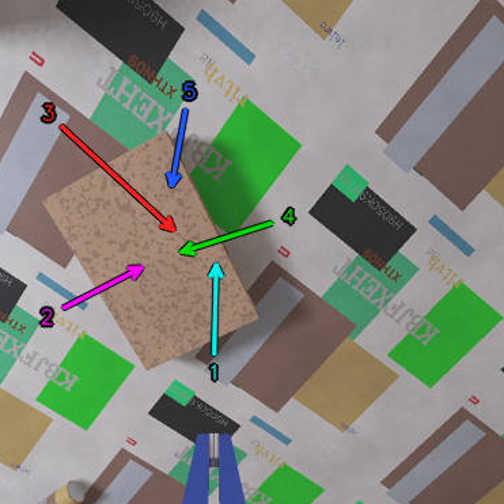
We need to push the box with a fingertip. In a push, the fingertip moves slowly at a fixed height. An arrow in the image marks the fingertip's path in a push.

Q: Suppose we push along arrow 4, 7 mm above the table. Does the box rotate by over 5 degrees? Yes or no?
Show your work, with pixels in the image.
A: The push goes from (271, 223) to (182, 251).
In the image, it goes mostly left.
The center of mass is at (158, 258).
The push's line passes through the center of mass.
Pushing left, through the center of mass, slides it with almost no turn.
Answer: No
